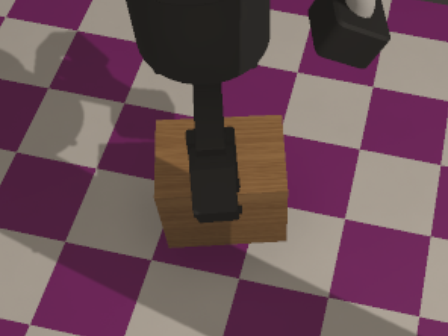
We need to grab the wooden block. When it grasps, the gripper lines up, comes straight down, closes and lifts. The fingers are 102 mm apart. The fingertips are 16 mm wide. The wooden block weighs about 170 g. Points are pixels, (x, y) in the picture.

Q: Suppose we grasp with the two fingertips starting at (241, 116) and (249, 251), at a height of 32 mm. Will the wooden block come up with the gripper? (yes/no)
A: yes
